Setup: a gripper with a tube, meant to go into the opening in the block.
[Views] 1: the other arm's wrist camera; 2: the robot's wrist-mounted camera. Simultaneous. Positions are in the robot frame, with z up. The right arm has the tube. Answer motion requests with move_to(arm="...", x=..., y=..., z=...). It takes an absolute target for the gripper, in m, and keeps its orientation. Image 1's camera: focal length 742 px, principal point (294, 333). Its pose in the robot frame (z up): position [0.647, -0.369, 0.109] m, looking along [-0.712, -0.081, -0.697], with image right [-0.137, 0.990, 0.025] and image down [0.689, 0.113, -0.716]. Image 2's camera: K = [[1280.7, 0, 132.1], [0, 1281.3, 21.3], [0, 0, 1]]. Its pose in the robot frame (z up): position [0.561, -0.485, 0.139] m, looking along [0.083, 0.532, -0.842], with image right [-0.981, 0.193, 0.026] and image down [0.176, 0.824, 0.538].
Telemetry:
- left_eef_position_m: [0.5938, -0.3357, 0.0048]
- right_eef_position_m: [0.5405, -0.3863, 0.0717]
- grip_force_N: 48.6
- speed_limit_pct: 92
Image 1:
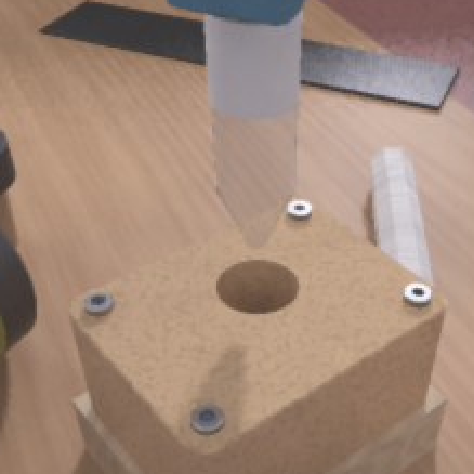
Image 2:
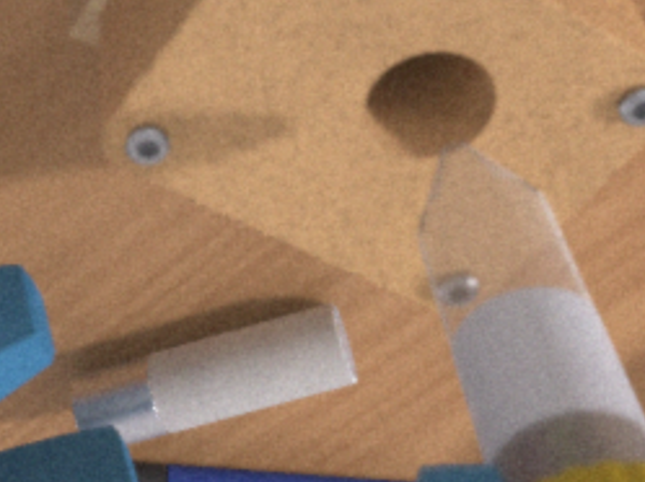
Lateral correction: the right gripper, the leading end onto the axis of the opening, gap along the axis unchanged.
move_to(arm="right", x=0.5413, y=-0.3860, z=0.0717)

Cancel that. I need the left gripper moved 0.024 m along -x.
move_to(arm="left", x=0.5698, y=-0.3357, z=0.0048)

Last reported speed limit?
92%
